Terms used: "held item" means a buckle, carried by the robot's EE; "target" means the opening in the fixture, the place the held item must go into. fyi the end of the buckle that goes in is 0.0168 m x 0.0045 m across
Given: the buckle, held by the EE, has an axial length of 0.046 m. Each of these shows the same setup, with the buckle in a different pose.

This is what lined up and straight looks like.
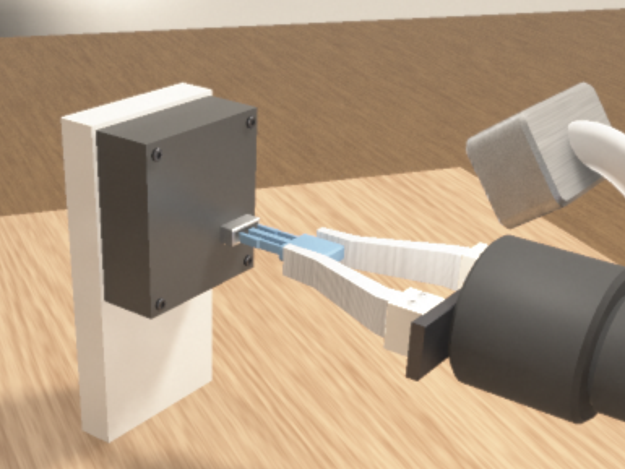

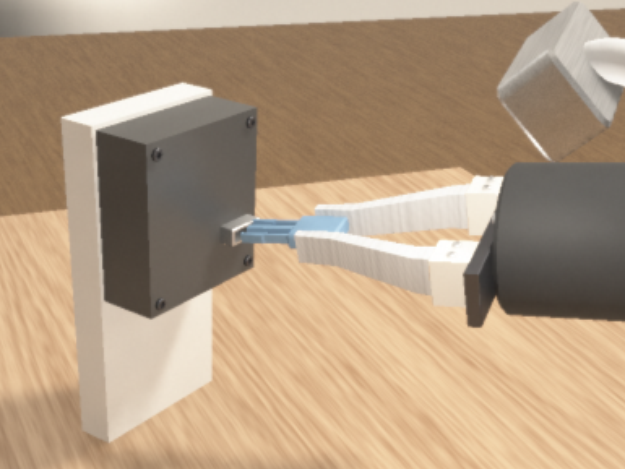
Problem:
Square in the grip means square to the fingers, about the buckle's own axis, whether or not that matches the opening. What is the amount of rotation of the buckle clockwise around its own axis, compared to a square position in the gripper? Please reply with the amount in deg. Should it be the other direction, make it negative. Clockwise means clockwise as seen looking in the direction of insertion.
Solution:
0
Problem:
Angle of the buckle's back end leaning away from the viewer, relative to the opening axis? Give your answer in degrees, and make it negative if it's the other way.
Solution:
8
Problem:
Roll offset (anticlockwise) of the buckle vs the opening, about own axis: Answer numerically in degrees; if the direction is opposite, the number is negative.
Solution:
9
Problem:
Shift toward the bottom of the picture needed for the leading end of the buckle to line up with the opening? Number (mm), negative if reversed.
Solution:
1
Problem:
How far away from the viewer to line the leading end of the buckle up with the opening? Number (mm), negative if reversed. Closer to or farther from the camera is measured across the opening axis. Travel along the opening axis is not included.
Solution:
3
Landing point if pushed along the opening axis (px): (243, 229)
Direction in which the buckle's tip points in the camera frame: [-0.92, -0.08, 0.38]

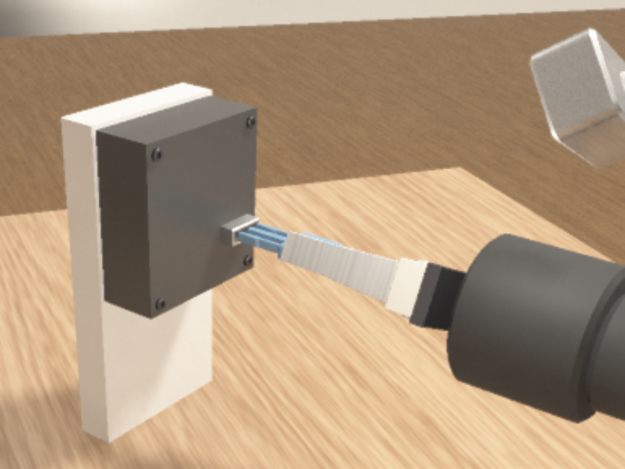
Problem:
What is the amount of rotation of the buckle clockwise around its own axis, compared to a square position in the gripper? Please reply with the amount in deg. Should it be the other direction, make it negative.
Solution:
-25
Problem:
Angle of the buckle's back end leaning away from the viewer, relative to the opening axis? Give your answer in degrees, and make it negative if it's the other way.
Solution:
0
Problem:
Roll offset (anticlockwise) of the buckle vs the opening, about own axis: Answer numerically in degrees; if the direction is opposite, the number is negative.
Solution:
0
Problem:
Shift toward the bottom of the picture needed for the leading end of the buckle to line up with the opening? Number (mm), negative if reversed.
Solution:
0
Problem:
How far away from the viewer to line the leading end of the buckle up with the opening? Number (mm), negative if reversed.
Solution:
0
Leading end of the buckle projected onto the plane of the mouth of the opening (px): (246, 231)
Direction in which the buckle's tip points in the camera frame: [-0.82, -0.31, 0.48]

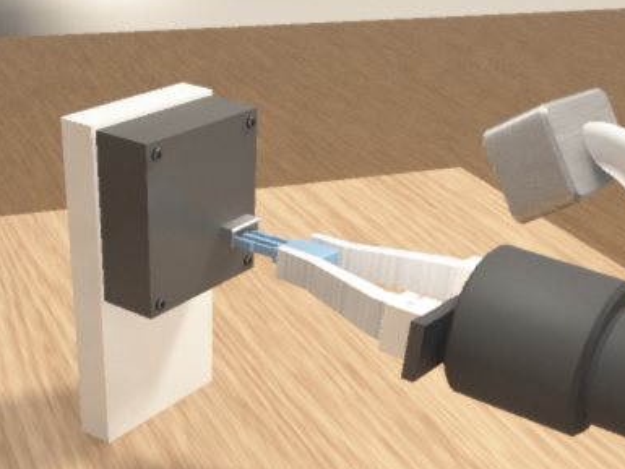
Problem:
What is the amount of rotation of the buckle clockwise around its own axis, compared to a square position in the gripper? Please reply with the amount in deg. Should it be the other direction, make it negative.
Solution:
0
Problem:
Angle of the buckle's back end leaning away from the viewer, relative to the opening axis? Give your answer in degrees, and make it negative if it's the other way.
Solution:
-2
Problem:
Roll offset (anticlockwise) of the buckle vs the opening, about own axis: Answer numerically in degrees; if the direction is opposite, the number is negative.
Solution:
-5
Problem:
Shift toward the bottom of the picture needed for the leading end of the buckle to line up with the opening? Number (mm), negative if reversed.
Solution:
-3
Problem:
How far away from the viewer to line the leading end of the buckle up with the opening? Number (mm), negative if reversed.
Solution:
4
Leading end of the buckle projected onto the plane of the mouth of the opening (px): (240, 236)
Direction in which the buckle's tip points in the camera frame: [-0.81, -0.29, 0.51]

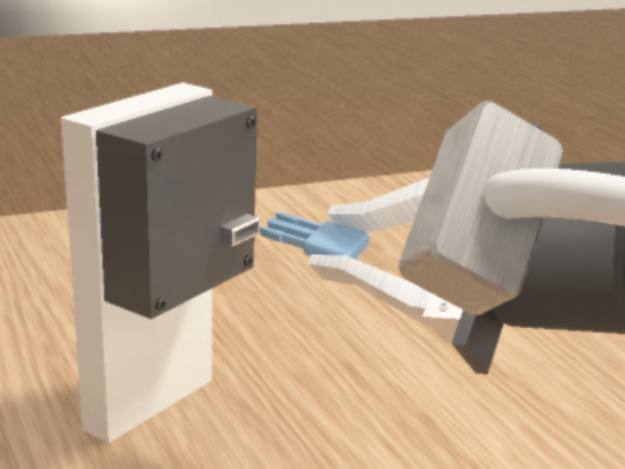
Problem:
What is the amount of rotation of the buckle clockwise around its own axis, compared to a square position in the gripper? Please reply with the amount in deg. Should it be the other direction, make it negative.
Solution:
26
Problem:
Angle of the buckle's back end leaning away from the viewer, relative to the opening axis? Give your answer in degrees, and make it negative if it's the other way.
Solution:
6
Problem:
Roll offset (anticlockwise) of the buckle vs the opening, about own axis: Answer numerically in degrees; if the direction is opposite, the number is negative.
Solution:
12
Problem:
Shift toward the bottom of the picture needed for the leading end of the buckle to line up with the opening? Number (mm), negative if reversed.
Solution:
7
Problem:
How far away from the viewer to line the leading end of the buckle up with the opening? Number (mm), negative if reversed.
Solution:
4
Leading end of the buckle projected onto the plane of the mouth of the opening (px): (246, 216)
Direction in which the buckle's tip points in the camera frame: [-0.87, -0.31, 0.39]

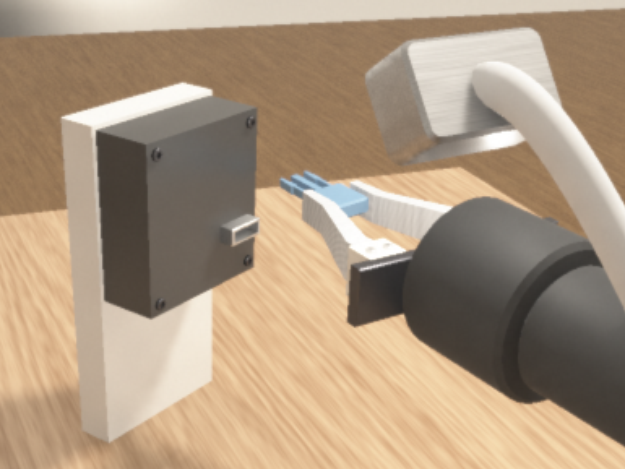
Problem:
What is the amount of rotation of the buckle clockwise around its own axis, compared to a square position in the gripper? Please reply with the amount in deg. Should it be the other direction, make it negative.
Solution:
-5
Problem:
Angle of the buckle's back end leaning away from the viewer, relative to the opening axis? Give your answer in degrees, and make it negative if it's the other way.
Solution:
-19
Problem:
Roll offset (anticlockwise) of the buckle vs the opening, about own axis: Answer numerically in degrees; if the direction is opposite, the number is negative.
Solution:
5
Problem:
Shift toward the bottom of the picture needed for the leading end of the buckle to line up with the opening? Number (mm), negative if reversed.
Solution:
29
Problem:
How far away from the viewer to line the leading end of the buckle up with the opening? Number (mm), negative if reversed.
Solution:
-18
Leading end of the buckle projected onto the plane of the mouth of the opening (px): (285, 176)
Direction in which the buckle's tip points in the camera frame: [-0.56, -0.43, 0.71]
